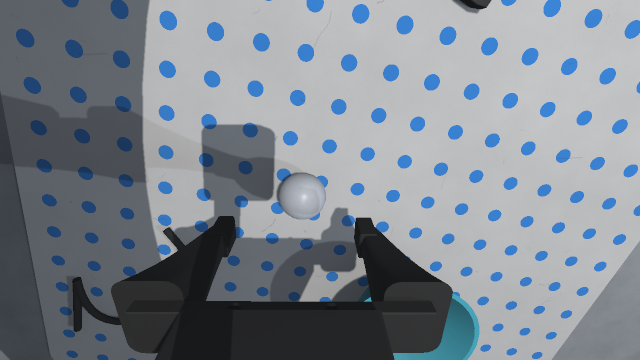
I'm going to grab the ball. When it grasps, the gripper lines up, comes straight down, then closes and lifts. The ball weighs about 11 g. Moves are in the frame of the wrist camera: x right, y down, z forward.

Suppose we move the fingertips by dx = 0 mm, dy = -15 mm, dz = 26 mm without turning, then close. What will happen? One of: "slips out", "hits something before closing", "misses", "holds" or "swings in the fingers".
holds

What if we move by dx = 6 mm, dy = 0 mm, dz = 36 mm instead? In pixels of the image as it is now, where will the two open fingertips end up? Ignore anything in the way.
(258, 219) and (356, 220)

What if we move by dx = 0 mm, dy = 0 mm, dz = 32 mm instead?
(249, 219) and (349, 220)

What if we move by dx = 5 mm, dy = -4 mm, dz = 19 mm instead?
(251, 217) and (358, 218)

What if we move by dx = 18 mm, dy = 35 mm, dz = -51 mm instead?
(244, 331) and (412, 331)

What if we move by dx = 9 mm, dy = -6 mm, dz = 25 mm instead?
(259, 212) and (363, 213)

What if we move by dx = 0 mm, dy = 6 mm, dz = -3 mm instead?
(234, 239) and (355, 239)

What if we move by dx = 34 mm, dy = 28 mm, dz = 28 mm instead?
(297, 261) and (399, 262)
